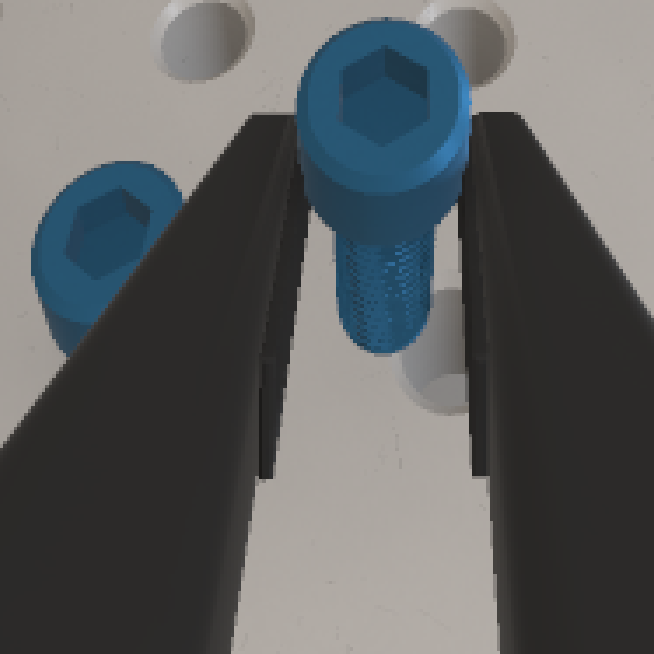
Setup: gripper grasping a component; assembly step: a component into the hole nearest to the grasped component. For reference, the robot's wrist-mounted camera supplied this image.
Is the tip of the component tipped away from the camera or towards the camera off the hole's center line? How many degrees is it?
3.2 degrees away
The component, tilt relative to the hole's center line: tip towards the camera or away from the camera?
away
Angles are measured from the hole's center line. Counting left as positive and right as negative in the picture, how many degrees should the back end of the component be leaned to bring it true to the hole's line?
2.4°
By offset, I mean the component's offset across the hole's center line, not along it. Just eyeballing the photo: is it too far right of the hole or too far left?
It's too far left.
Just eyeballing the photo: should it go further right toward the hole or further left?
It should go further right.
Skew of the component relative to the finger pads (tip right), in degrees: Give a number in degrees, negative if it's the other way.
0.0
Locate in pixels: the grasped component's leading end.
(384, 301)
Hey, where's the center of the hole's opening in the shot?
(451, 339)
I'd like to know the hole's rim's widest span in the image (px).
118
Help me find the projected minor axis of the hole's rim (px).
103
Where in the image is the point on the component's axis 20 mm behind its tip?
(384, 220)
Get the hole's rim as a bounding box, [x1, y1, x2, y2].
[399, 282, 502, 400]
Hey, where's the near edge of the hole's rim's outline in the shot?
(456, 400)
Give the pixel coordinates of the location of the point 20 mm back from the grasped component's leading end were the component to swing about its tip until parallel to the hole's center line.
(376, 210)
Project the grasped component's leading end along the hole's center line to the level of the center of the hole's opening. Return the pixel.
(388, 342)
